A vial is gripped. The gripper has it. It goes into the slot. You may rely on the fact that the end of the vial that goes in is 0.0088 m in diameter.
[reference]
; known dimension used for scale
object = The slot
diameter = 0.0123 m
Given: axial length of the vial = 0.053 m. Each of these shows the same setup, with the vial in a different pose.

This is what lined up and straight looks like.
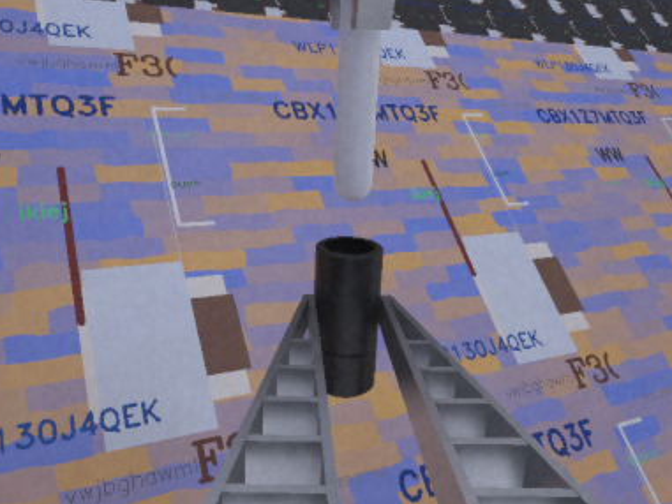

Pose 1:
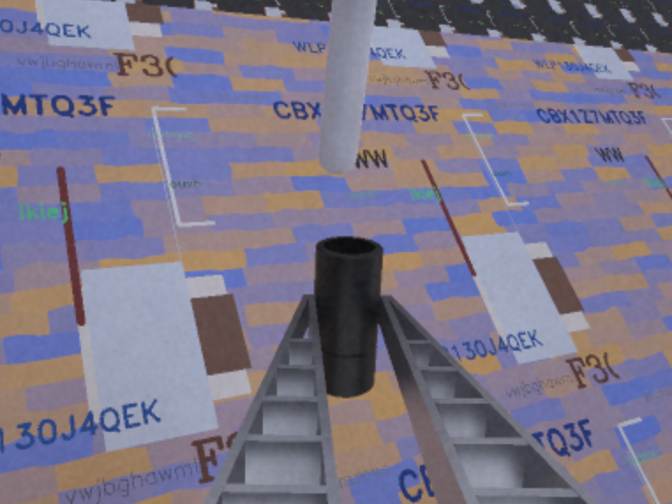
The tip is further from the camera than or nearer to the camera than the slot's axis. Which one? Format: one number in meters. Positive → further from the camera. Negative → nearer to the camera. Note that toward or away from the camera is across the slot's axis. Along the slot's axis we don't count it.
-0.0018
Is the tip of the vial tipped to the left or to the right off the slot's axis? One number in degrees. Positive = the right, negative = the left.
-4
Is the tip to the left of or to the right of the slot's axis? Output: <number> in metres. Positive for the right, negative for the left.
-0.0040
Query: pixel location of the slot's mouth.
(349, 245)
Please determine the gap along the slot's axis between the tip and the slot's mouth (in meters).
0.0176 m

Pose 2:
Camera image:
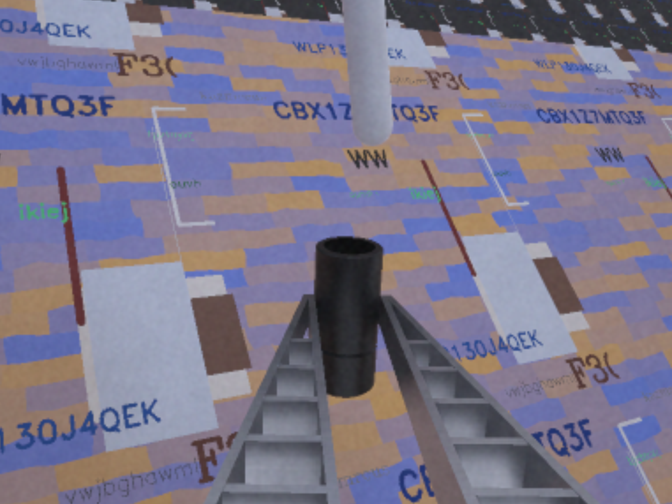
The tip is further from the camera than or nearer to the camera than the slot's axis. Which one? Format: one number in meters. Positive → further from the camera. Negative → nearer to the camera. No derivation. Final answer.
-0.0020
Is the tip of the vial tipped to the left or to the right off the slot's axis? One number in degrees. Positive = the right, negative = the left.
8
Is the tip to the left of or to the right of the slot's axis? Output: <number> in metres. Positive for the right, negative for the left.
0.0043
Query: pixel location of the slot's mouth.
(349, 245)
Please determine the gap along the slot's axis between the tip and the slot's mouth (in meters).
0.0242 m

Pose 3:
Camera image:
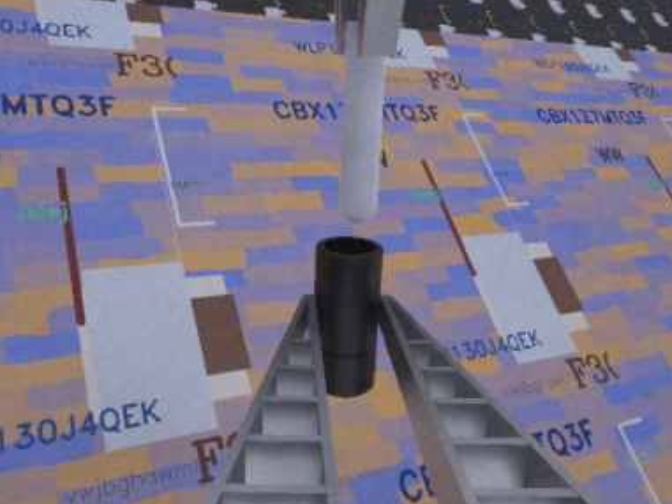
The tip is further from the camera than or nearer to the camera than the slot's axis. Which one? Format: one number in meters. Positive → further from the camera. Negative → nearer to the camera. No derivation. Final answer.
0.0007
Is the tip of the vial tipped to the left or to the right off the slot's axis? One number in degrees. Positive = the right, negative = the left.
0
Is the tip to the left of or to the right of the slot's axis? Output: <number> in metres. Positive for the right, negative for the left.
0.0015
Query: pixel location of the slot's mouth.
(349, 245)
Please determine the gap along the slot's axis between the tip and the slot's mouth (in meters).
0.0058 m

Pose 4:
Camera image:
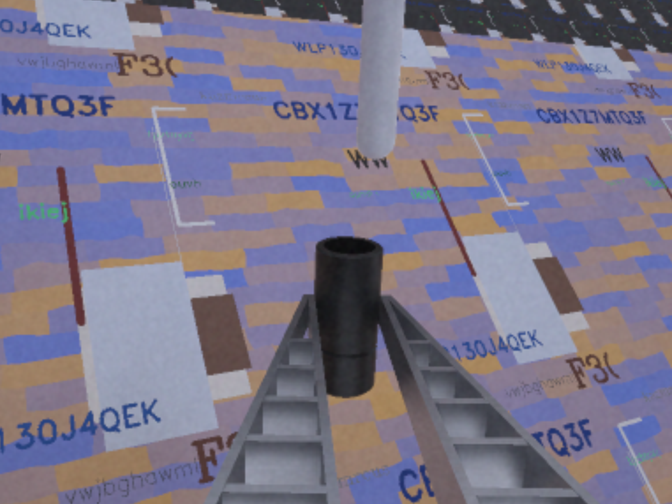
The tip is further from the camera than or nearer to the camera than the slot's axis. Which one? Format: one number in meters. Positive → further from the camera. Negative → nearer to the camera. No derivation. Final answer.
0.0021
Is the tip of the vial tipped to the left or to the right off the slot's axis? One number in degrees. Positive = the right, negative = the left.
0
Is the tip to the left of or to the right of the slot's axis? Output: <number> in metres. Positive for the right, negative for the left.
0.0047
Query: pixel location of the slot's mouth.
(349, 245)
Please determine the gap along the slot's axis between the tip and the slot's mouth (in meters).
0.0205 m

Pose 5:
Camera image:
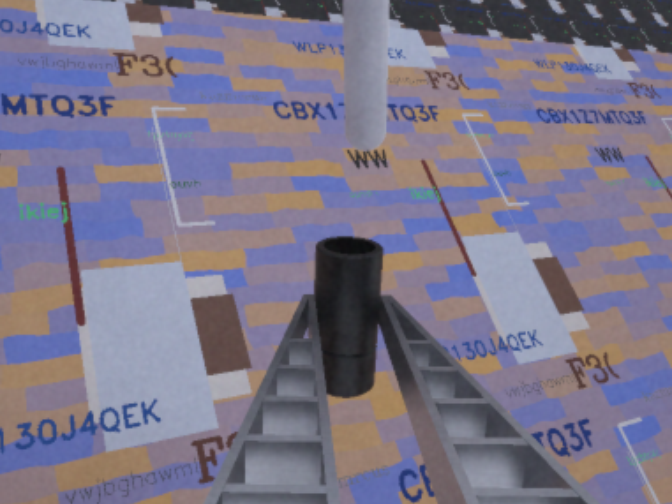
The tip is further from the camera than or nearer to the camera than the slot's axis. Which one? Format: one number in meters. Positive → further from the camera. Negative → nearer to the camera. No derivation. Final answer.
-0.0051
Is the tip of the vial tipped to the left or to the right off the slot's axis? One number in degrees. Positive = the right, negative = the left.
3
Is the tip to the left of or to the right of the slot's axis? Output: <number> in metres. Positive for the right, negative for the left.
0.0024
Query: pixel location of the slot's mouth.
(349, 245)
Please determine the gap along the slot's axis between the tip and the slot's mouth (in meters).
0.0238 m

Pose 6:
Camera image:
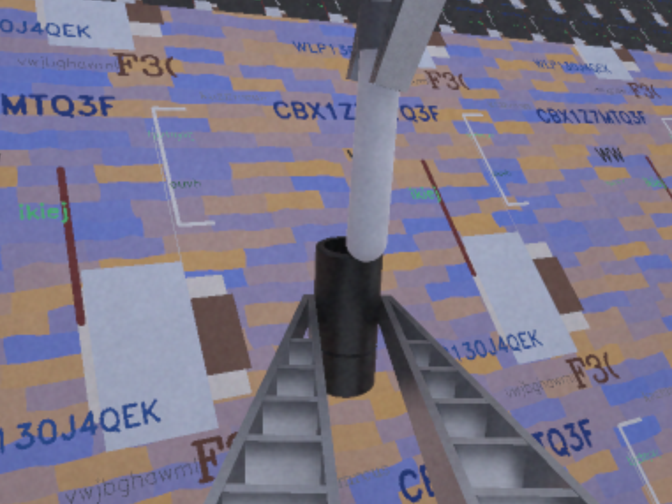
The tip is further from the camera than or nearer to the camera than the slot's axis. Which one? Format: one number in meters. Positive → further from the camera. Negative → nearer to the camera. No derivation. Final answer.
-0.0107
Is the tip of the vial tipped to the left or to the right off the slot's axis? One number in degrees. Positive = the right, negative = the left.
-1
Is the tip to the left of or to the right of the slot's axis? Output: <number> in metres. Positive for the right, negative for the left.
0.0037
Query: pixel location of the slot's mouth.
(349, 245)
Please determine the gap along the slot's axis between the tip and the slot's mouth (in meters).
0.0003 m

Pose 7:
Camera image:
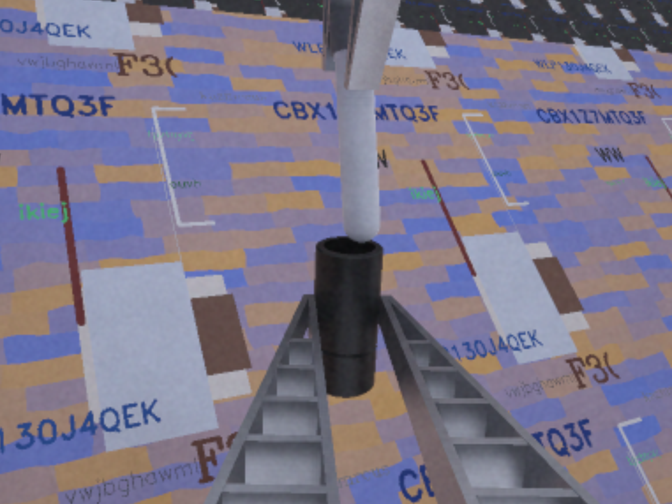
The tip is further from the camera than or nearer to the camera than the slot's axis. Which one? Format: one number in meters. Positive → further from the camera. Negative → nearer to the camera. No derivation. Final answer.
0.0009
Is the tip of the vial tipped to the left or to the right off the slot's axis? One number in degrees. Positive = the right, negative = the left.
6
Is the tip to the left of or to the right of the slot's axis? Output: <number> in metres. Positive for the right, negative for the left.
0.0030
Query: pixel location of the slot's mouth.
(349, 245)
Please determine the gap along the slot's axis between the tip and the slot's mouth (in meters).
0.0009 m
